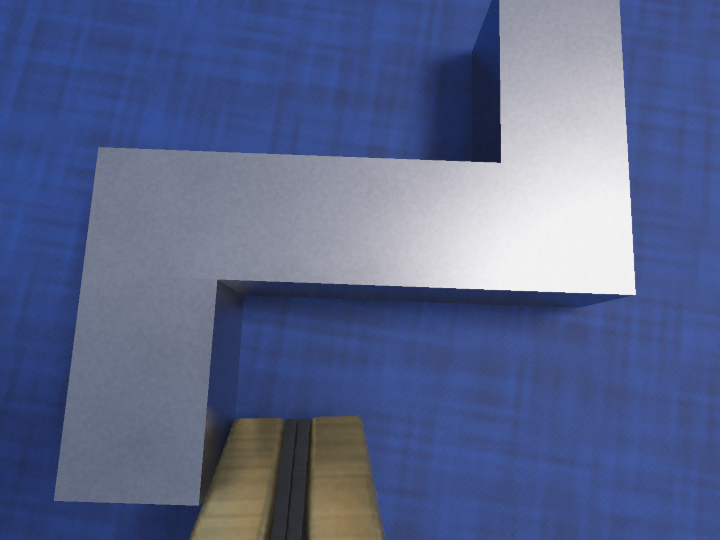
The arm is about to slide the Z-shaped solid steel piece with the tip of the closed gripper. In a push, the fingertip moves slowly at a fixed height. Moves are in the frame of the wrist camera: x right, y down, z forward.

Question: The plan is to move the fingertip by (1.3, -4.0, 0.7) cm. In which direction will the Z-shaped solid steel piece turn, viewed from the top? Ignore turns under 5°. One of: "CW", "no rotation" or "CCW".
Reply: no rotation
